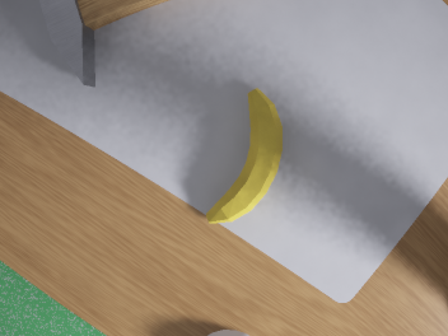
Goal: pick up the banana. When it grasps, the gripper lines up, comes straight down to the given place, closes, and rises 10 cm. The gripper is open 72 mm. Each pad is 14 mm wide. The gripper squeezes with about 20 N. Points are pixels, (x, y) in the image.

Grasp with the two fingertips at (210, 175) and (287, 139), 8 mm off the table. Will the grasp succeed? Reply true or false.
true
